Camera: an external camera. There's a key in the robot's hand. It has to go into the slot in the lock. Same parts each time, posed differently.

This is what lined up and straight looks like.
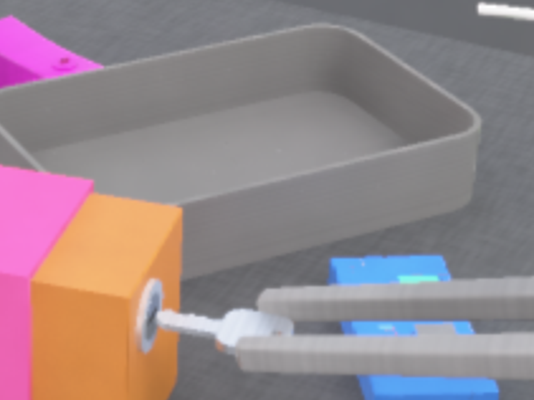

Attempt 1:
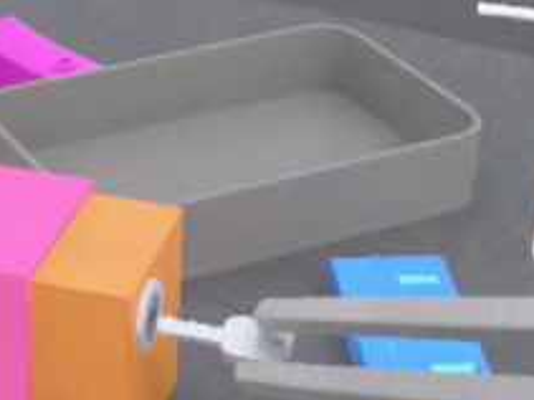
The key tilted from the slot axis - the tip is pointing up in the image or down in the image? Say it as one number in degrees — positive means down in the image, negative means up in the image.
-1
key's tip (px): (157, 324)
